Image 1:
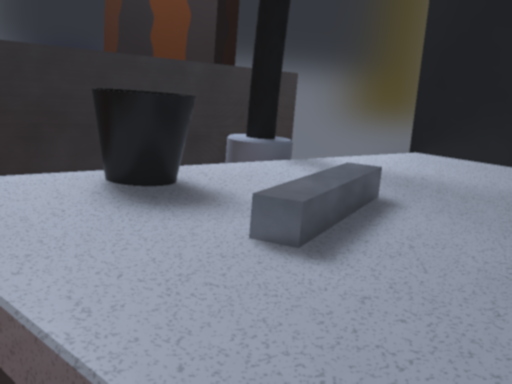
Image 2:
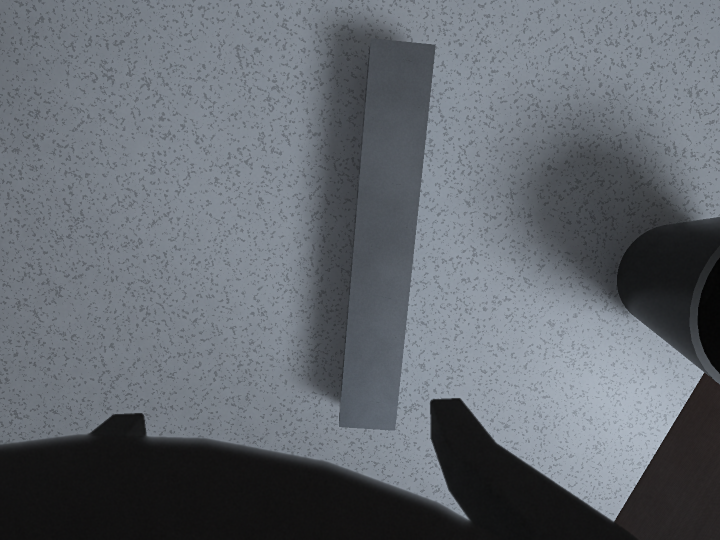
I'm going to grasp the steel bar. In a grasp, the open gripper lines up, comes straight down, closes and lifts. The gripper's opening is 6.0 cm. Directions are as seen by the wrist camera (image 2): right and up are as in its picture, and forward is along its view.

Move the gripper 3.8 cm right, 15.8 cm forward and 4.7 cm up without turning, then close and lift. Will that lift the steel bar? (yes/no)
yes

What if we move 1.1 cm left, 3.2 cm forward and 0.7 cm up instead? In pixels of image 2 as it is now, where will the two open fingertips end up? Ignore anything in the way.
(162, 369) and (375, 359)

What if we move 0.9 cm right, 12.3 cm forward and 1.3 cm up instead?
(284, 315) and (409, 310)

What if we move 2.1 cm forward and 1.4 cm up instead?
(184, 349) and (417, 339)

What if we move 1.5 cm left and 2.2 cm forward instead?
(129, 402) and (360, 392)

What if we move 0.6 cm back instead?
(131, 445) and (435, 430)

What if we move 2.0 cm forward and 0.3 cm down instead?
(183, 419) and (418, 407)

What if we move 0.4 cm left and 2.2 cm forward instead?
(170, 403) and (401, 393)
